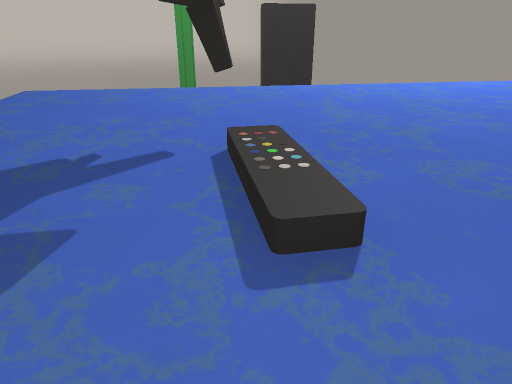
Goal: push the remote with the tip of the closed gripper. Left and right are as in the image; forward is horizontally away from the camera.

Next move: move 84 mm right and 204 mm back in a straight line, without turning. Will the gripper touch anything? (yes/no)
no
